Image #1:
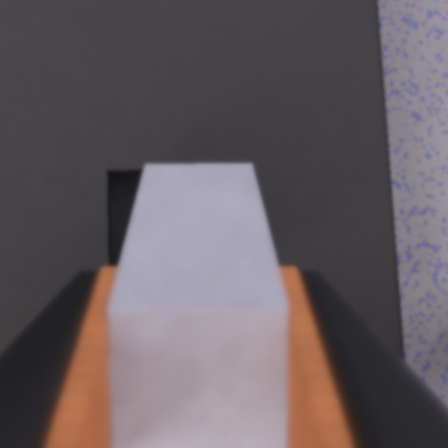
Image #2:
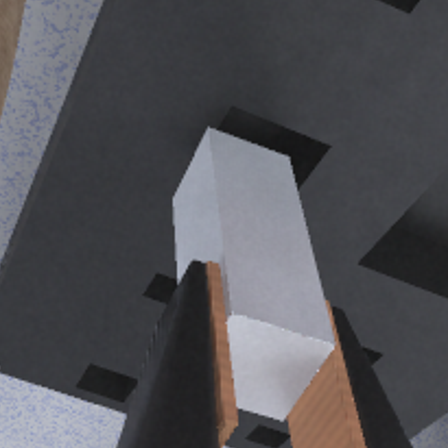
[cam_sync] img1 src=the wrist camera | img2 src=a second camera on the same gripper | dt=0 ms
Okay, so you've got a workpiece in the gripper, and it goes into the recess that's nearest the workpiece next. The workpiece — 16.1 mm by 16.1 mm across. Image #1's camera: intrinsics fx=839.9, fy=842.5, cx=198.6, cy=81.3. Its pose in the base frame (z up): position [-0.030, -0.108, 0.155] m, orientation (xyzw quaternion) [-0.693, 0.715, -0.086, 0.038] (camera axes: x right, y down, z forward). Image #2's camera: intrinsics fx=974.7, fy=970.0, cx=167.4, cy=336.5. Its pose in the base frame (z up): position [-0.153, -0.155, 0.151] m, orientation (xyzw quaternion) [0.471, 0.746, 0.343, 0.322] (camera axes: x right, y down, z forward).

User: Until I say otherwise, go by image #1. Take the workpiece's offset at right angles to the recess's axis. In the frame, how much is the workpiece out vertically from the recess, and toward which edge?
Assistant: 2 mm, toward the top edge
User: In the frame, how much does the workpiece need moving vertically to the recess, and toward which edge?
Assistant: 2 mm, toward the bottom edge
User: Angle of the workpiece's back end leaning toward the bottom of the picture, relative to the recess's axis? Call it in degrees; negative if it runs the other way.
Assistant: +19
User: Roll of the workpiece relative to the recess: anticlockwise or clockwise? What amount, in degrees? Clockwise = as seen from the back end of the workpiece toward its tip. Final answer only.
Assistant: Clockwise, 1°
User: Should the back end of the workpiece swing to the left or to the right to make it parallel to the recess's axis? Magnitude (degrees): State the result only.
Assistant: Right, 3°
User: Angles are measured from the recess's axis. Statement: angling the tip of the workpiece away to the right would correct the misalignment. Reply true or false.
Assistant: false
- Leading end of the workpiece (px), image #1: [199, 215]
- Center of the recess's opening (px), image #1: [170, 231]
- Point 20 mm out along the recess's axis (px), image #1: [175, 231]
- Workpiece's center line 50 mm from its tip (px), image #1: [199, 377]
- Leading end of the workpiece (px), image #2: [230, 178]
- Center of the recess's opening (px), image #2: [258, 160]
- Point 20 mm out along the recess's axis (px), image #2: [246, 242]
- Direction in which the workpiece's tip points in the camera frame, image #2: [-0.03, -0.64, 0.77]
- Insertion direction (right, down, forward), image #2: [0.16, -0.82, 0.56]
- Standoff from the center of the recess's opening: 5 mm
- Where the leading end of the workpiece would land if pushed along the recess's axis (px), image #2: [233, 160]
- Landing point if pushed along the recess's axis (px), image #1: [197, 216]
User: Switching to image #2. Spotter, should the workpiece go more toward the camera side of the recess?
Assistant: Yes
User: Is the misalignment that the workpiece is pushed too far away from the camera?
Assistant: Yes
